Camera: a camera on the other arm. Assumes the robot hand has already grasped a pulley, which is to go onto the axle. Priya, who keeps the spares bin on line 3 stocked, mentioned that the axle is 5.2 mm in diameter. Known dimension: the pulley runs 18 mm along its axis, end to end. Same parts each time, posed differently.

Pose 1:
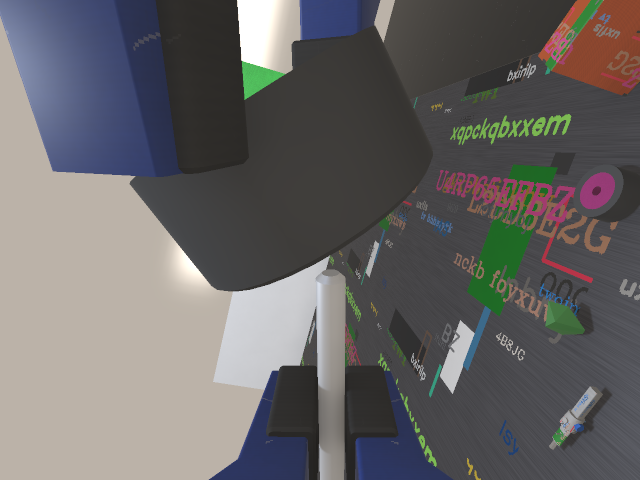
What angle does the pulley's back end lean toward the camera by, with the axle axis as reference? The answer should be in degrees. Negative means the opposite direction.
4
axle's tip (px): (330, 272)
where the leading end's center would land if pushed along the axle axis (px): (318, 277)
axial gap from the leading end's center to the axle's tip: 11.3 mm

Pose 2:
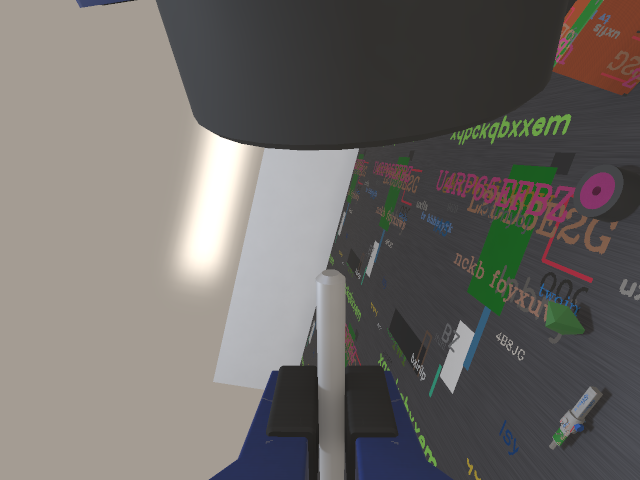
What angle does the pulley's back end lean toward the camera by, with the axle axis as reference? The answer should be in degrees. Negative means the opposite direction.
18
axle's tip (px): (330, 272)
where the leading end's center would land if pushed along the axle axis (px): (356, 304)
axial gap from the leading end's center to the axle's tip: 28.9 mm

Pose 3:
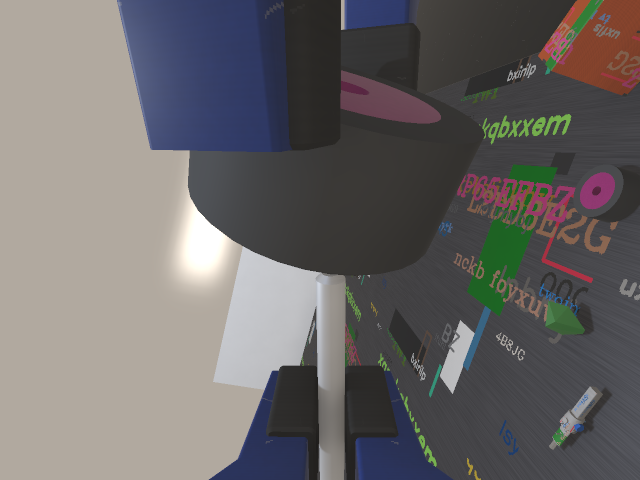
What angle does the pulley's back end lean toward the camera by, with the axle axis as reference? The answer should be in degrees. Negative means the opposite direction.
15
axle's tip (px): (330, 272)
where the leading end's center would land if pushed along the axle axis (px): (315, 272)
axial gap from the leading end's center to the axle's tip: 12.7 mm

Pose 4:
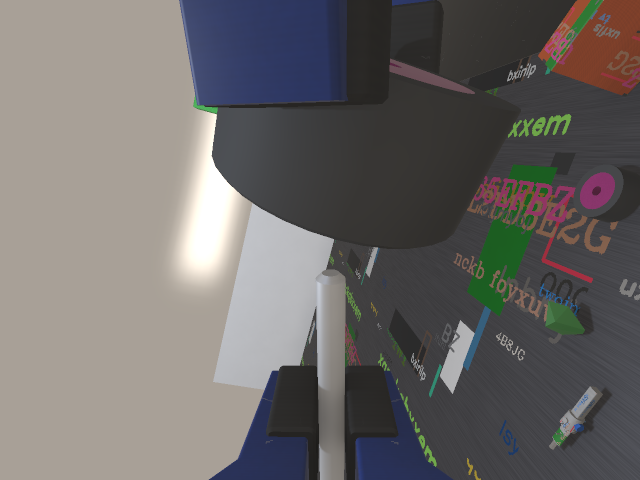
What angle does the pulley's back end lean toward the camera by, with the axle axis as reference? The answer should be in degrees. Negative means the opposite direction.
13
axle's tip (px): (330, 272)
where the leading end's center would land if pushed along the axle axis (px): (337, 272)
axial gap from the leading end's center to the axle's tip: 16.0 mm
